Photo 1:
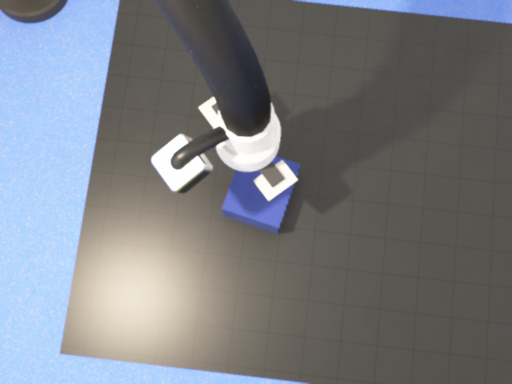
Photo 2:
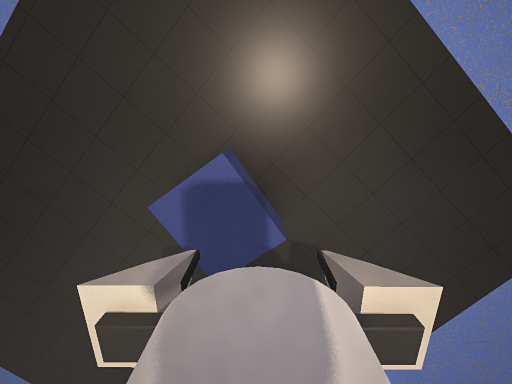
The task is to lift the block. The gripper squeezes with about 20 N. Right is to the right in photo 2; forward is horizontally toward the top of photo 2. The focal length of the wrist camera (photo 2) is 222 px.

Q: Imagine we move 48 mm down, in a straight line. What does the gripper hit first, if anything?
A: The block

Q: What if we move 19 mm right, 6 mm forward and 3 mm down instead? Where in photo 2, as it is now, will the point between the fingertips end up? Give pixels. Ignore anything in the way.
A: (293, 241)

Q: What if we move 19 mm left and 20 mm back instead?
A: (224, 286)

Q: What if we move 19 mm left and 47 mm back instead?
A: (225, 324)

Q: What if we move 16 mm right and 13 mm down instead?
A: (285, 242)

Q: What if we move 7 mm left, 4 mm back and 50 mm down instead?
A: (248, 222)

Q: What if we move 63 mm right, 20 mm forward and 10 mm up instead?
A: (396, 227)

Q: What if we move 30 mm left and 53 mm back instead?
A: (208, 332)
